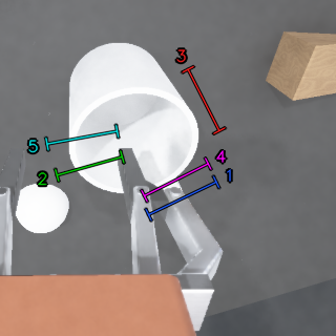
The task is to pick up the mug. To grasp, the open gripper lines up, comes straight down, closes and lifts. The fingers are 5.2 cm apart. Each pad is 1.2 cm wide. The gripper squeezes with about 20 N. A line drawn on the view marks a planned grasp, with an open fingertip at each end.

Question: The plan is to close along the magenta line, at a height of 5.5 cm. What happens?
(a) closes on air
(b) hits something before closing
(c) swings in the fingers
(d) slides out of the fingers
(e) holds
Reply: e
